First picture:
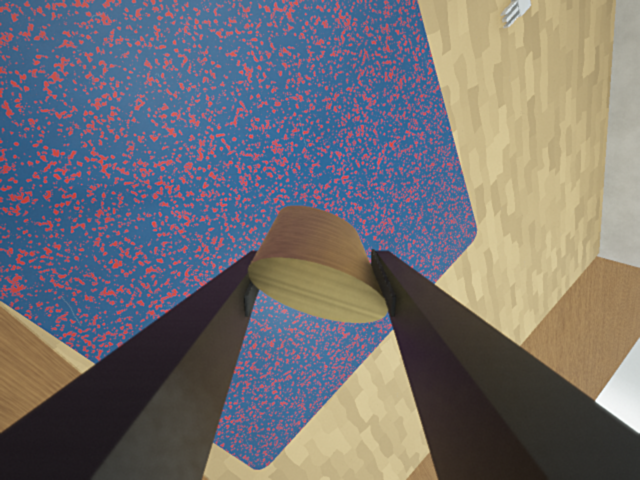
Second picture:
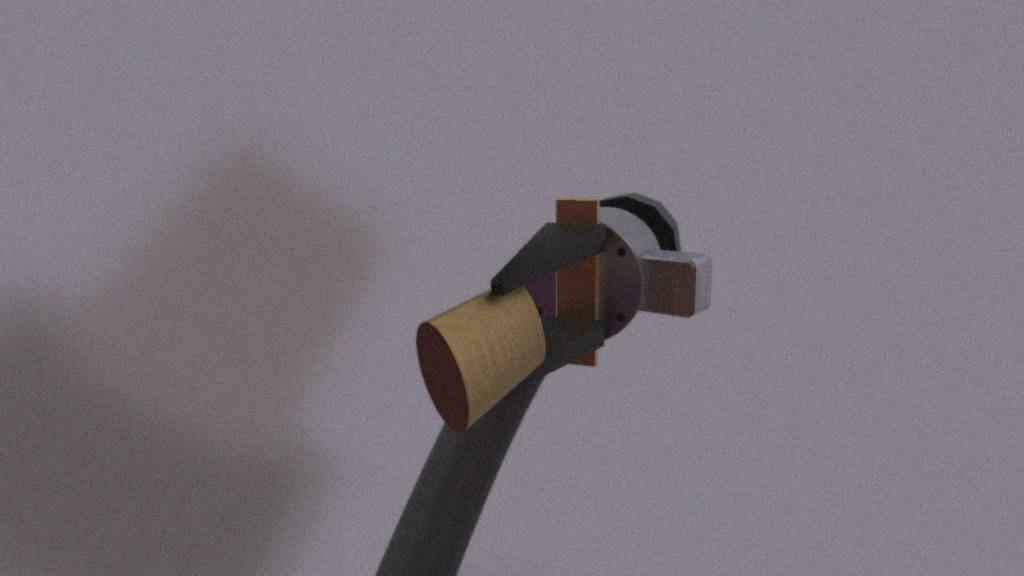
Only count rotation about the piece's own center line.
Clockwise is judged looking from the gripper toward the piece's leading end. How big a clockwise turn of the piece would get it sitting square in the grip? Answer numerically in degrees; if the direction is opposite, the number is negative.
-19.0
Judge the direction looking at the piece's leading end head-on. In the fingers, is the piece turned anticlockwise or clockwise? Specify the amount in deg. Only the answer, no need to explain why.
Anticlockwise, 19.0°
